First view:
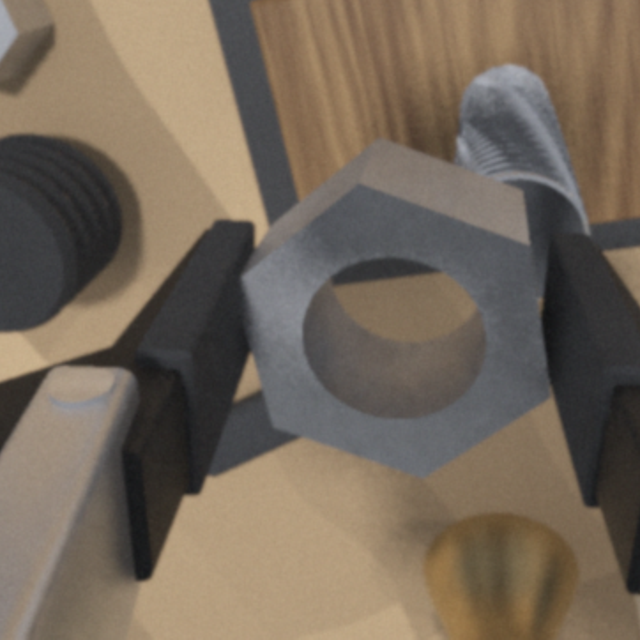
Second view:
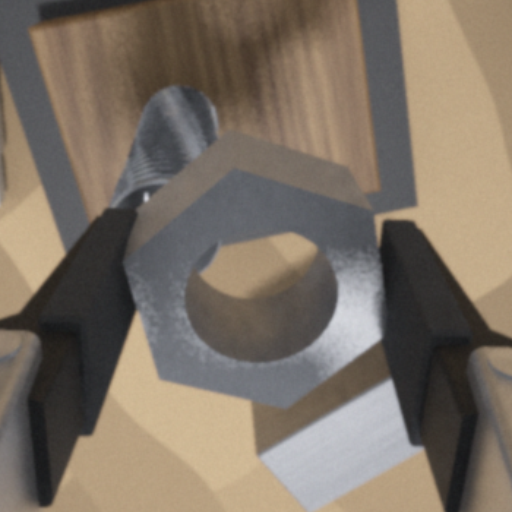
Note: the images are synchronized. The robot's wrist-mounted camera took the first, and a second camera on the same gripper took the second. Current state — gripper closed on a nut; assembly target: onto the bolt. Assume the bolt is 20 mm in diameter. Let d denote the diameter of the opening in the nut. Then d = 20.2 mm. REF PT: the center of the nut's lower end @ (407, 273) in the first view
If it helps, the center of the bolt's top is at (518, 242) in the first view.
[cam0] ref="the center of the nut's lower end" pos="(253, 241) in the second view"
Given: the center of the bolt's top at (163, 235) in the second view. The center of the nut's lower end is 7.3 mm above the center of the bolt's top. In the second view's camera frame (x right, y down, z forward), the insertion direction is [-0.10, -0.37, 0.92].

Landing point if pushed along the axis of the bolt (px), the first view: (412, 250)
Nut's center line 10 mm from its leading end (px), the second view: (258, 272)

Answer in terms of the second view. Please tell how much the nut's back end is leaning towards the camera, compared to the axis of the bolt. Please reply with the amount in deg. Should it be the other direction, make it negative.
0

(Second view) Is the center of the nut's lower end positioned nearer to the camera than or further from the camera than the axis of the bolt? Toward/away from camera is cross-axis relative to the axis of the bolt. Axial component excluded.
Nearer

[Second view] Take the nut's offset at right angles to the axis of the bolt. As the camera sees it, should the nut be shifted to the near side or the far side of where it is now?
the far side
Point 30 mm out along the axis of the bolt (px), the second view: (148, 339)
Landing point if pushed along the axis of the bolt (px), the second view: (251, 222)
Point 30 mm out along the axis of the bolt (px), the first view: (529, 363)
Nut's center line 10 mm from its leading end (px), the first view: (400, 311)

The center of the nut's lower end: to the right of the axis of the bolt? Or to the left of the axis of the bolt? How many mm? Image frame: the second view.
14.3 mm right

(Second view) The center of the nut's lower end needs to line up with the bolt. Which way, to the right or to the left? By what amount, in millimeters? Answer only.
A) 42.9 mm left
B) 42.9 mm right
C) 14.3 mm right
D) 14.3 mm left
D
